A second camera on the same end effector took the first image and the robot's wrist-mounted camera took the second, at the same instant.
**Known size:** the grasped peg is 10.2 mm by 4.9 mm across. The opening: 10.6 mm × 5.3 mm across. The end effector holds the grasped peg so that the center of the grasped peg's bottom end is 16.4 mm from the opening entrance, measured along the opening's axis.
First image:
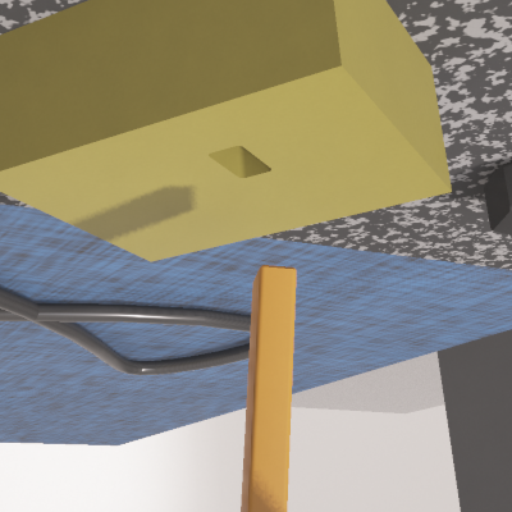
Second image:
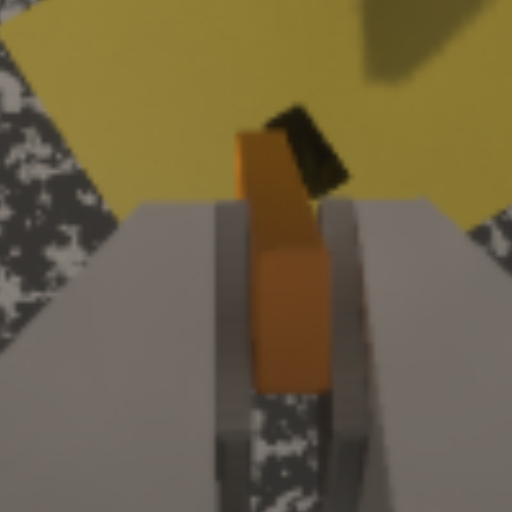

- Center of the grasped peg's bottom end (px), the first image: x=274, y=274
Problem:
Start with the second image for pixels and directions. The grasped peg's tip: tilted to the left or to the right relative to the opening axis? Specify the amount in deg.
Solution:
Left, 7°
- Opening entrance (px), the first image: x=240, y=162
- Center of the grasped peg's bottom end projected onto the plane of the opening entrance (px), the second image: x=273, y=145
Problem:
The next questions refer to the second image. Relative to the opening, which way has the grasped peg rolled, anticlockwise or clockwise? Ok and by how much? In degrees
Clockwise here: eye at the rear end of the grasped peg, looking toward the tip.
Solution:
Clockwise, 32°
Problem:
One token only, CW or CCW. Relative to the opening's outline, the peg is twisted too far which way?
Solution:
CW
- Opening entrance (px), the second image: x=306, y=152
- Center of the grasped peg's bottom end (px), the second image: x=260, y=178
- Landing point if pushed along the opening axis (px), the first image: x=264, y=164
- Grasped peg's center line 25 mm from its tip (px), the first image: x=265, y=463
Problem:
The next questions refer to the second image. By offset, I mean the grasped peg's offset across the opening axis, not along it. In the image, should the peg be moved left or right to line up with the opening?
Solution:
Right
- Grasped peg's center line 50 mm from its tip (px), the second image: x=283, y=283
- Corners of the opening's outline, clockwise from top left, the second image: x=259, y=125, x=300, y=101, x=353, y=178, x=311, y=202
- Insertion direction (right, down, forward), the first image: [-0.05, -0.93, 0.36]
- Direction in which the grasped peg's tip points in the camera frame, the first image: [0.07, -0.95, 0.30]
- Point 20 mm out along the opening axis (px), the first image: x=250, y=298
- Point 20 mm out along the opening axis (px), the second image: x=293, y=194
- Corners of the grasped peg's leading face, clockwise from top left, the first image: x=260, y=263, x=297, y=266, x=286, y=284, x=252, y=281
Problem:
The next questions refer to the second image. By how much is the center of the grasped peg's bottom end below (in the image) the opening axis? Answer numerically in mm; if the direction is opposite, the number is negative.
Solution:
-1
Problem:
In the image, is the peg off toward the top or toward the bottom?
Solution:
Top
